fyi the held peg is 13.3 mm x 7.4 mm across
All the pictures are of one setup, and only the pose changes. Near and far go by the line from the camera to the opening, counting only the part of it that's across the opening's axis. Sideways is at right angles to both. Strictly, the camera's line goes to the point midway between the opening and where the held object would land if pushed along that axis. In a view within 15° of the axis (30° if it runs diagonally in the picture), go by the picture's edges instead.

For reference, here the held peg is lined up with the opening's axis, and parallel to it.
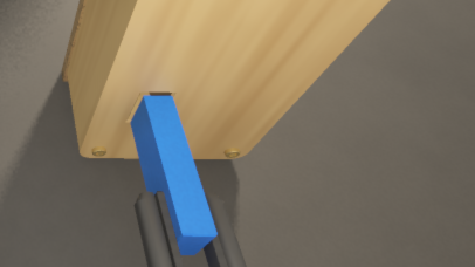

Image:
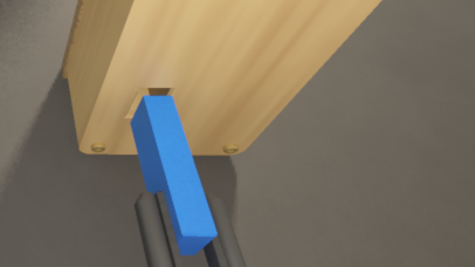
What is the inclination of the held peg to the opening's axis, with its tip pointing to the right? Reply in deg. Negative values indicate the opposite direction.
0.0

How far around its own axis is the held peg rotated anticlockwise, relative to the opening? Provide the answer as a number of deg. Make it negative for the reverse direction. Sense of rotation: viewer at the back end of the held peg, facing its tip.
0.0

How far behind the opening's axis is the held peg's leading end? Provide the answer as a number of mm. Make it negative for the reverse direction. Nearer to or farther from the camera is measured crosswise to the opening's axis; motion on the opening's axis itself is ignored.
0

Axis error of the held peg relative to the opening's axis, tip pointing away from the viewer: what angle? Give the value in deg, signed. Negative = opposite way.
0.0

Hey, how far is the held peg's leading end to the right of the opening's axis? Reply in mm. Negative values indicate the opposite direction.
0
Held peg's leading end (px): [150, 108]

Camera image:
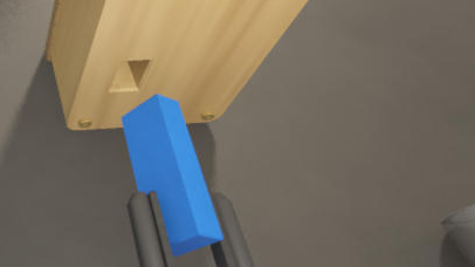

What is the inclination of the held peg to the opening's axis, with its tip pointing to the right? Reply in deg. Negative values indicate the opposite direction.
4.1

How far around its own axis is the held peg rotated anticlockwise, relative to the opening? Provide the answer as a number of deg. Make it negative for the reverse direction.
-27.6

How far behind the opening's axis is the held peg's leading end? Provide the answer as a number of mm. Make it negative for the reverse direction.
-1

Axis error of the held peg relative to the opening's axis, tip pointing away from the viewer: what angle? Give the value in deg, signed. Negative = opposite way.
2.0

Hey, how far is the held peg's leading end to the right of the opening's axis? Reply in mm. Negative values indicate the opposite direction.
2
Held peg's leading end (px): [148, 108]

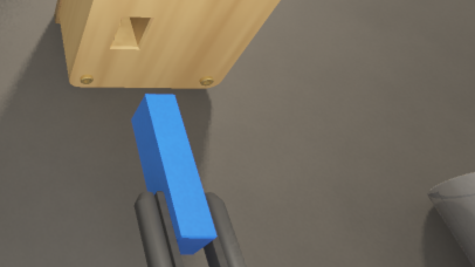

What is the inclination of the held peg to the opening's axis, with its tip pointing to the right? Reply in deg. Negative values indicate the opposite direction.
0.6

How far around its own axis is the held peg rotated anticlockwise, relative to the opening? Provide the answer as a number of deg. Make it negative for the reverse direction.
0.1

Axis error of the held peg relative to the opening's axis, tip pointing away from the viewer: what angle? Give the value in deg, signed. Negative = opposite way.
-0.8

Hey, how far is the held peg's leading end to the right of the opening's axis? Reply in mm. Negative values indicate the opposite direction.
0
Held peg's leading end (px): [151, 106]

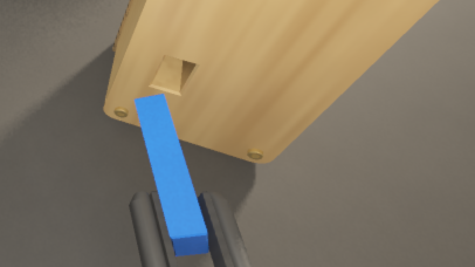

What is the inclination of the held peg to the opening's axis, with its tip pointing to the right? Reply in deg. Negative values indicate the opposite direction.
-19.8

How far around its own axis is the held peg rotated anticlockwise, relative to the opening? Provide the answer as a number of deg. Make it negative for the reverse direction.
21.9

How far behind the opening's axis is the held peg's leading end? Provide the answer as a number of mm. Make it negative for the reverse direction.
-1

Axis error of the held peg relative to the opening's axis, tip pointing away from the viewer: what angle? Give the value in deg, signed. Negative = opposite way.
-4.4

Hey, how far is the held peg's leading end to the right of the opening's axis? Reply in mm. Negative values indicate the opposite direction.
-4
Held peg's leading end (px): [151, 108]

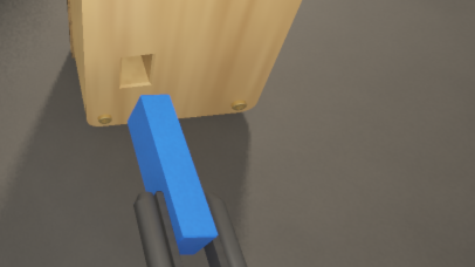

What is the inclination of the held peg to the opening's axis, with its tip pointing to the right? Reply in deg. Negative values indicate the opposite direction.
-0.9

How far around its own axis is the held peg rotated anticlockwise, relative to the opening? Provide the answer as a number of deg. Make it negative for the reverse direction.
-12.1

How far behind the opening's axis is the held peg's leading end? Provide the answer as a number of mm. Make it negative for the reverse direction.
0

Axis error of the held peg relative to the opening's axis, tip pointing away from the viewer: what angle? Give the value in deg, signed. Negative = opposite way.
-1.4

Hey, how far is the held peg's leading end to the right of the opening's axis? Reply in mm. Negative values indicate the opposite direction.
0
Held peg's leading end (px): [147, 107]

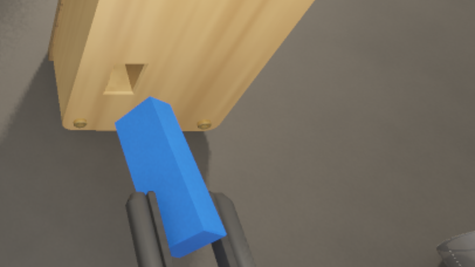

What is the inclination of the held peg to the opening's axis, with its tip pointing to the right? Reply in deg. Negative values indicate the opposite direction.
-4.8

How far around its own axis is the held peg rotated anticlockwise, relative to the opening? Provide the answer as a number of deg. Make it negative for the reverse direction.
-30.9

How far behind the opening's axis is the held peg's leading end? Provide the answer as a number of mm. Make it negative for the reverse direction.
-1

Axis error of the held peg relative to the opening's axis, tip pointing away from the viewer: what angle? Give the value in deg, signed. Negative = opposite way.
3.0

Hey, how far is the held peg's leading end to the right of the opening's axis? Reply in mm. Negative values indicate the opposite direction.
2
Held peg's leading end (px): [141, 112]

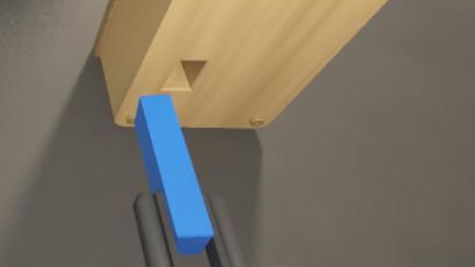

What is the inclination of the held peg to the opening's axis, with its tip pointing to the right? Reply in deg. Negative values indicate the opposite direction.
0.0

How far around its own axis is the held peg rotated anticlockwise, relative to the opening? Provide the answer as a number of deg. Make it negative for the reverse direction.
9.1

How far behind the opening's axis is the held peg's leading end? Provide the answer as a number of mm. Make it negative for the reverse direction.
-9

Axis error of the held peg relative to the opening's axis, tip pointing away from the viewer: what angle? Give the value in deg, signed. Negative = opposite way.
0.0

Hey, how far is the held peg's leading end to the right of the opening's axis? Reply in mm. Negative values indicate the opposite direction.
-11
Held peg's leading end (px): [150, 108]
